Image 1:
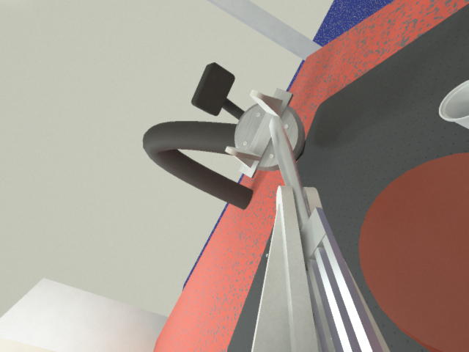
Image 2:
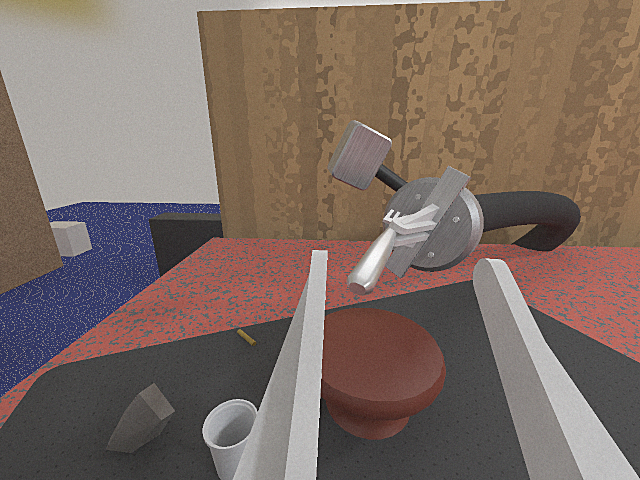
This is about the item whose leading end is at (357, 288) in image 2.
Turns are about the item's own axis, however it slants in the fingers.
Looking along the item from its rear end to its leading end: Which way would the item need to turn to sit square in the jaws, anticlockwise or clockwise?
anticlockwise
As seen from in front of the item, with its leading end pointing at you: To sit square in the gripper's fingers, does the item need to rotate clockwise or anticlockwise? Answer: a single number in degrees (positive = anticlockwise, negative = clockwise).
-10
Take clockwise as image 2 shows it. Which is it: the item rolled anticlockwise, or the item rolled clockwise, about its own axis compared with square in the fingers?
anticlockwise
